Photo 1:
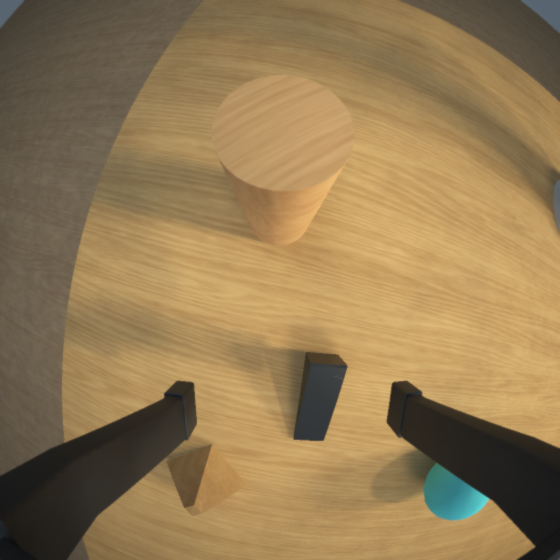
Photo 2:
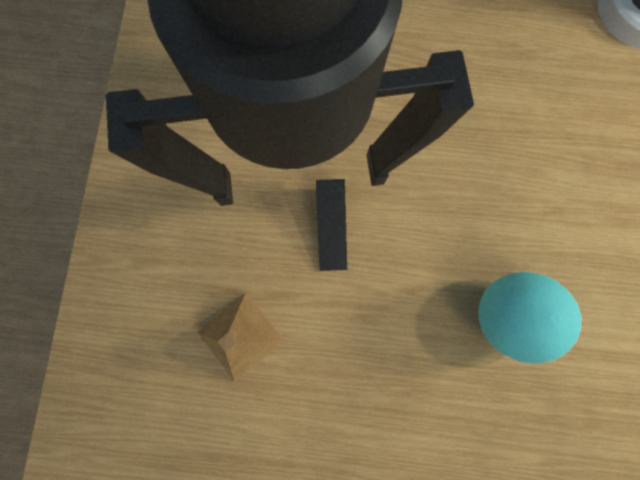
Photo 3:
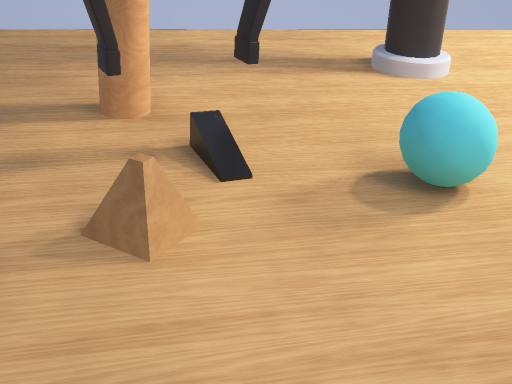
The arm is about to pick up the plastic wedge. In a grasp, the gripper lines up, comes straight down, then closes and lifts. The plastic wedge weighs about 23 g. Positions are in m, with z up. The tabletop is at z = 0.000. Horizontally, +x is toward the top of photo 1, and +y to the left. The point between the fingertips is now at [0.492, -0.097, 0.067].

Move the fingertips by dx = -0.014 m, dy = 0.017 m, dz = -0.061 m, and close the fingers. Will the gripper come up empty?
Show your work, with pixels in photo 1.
Open fingertips: [197, 384] and [331, 387]
Their height above the table: 0.006 m
Way in: a finger hits the plastic wedge at [343, 380].
Answer: Yes.

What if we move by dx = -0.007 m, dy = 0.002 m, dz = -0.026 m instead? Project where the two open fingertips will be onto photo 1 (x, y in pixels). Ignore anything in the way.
[205, 396] and [368, 396]

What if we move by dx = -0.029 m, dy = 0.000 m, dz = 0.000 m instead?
[201, 452] and [381, 449]

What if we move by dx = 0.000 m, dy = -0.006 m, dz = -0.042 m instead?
[223, 376] and [372, 376]

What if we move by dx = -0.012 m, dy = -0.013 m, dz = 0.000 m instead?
[224, 426] and [408, 419]

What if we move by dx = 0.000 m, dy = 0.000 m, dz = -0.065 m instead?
[220, 365] and [354, 366]

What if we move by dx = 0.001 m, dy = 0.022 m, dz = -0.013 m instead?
[163, 388] and [340, 395]

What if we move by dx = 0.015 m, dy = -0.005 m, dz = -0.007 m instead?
[208, 372] and [395, 371]

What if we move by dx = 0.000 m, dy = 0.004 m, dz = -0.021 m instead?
[198, 388] and [367, 389]
